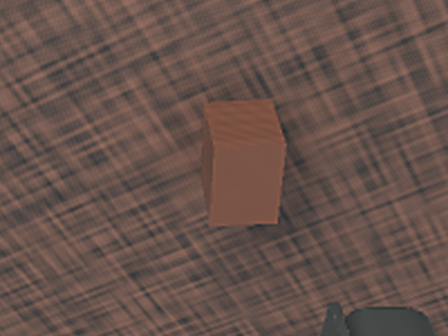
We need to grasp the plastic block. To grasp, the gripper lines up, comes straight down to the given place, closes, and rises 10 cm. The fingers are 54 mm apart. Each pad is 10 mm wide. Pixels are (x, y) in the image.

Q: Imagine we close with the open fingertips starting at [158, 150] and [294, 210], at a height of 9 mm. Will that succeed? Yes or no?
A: Yes
